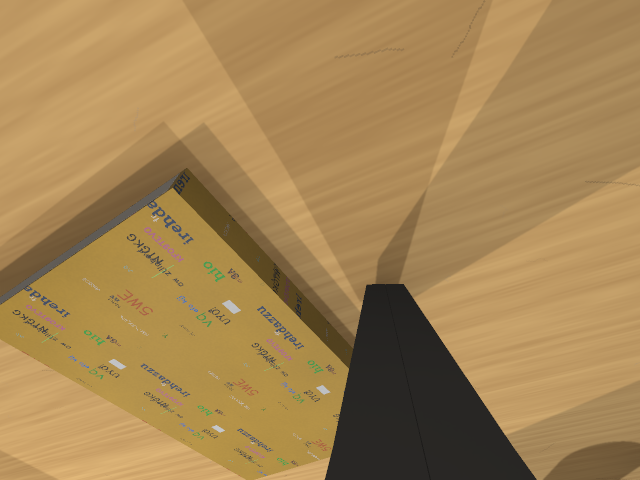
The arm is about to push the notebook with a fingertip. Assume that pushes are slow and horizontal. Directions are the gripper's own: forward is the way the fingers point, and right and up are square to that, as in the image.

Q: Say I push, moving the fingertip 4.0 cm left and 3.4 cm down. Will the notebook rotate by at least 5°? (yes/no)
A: yes

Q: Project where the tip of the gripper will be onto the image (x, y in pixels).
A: (265, 367)

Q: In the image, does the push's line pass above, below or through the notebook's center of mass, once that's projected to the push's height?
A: Below it
